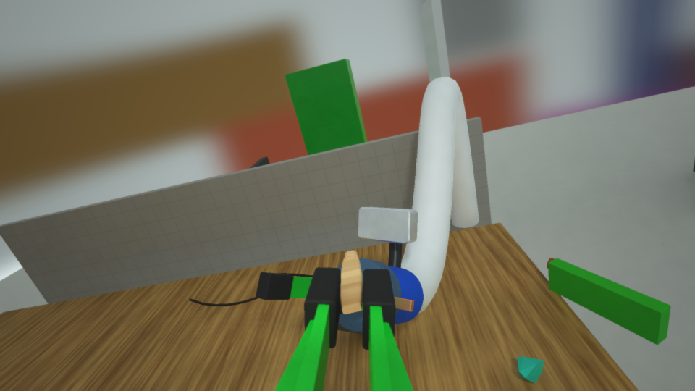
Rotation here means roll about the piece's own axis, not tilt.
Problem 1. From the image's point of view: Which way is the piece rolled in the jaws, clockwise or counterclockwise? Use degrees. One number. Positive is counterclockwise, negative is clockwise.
15
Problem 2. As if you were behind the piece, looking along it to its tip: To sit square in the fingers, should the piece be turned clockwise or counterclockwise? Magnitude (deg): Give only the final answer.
Clockwise, 15°
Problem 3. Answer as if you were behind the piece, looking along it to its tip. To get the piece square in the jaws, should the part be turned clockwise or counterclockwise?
Clockwise
